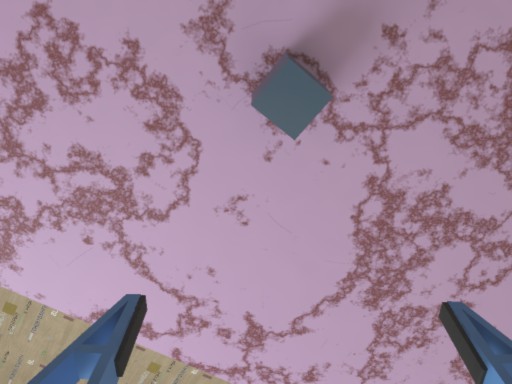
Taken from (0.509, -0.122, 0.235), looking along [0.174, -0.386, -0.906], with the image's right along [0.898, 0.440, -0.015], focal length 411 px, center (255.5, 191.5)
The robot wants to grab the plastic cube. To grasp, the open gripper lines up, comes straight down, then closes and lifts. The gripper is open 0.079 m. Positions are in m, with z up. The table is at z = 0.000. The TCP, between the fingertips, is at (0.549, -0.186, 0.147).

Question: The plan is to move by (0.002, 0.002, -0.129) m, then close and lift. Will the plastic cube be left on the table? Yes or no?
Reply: Yes

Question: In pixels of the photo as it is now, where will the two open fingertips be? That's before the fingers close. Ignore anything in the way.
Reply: (210, 145) and (353, 148)

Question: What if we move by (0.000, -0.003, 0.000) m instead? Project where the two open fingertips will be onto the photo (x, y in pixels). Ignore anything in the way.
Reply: (142, 310) and (432, 317)

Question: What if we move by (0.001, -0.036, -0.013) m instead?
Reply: (123, 354) and (361, 359)

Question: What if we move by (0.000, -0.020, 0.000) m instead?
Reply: (123, 350) and (398, 356)

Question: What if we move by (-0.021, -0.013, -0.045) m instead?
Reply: (113, 227) and (325, 232)

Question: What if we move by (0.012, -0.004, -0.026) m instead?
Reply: (197, 271) and (433, 277)

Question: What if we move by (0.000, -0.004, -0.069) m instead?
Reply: (184, 201) and (370, 205)
